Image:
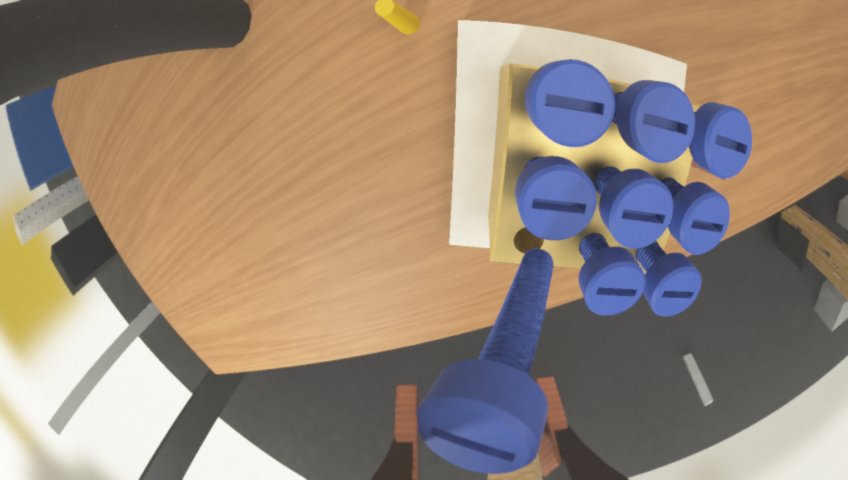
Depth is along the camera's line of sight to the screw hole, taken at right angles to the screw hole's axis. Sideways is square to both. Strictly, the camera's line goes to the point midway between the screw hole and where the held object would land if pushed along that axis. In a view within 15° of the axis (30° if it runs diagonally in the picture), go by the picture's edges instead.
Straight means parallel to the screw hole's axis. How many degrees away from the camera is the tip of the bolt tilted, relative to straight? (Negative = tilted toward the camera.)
12°
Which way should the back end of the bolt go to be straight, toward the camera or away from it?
Away from the camera, by 12°.
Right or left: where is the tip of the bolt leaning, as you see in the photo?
right
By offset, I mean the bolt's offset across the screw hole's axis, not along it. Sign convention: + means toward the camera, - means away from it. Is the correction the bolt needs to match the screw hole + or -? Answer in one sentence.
The correction is +.
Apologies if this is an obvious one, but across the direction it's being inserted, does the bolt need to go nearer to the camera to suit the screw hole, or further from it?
nearer
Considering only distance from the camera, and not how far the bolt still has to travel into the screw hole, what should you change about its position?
Move it closer to the camera
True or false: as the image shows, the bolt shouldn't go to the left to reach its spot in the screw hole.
False
